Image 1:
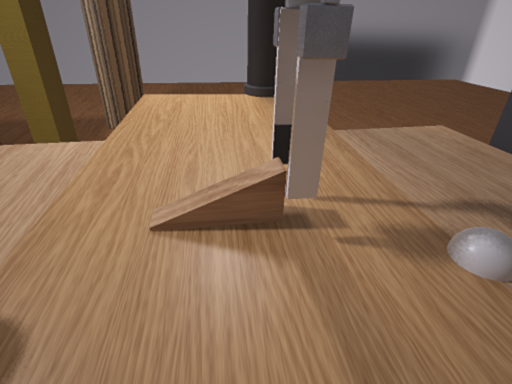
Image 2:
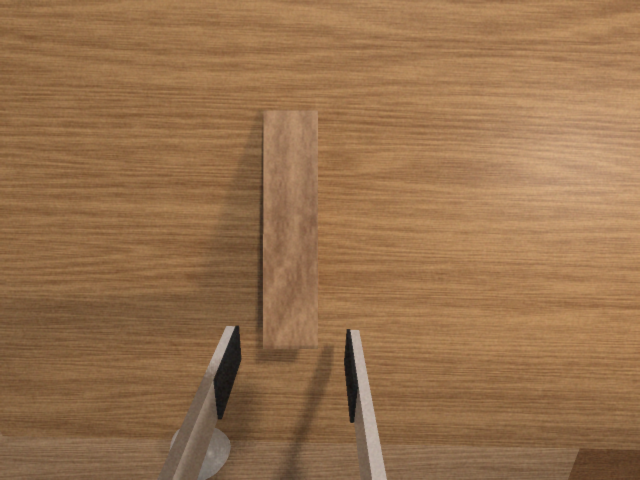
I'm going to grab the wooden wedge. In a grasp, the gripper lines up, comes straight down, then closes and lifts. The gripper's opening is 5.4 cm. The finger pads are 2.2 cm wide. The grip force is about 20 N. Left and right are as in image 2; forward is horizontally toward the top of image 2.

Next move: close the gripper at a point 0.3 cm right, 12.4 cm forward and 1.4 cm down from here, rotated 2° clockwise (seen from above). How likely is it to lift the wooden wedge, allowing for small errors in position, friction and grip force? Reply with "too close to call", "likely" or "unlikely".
unlikely
